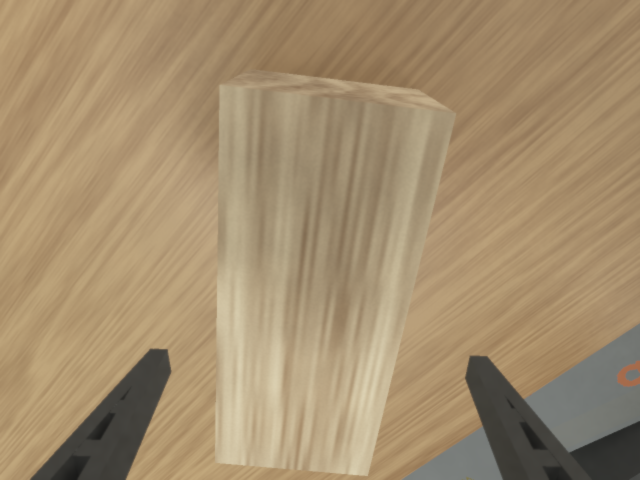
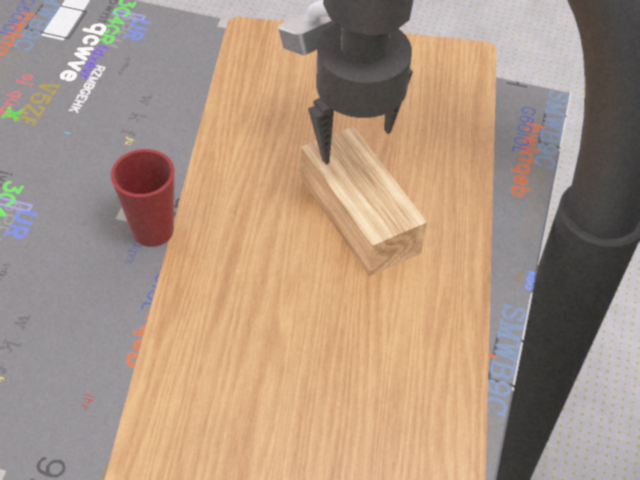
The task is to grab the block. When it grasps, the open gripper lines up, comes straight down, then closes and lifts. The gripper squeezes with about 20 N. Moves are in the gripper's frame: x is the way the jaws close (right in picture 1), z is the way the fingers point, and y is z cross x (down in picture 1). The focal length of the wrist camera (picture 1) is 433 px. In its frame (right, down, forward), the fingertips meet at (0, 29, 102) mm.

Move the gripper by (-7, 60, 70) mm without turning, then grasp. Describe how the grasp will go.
It's held firmly, and lifts cleanly.

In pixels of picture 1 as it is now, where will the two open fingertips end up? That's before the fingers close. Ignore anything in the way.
(223, 357) and (382, 360)

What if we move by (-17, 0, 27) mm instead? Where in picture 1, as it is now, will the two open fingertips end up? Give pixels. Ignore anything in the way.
(140, 295) and (379, 300)

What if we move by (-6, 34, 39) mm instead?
(202, 358) and (401, 362)

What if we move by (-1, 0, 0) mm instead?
(164, 360) and (462, 366)

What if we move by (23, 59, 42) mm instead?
(285, 406) and (469, 410)

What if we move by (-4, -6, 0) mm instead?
(146, 340) and (451, 347)
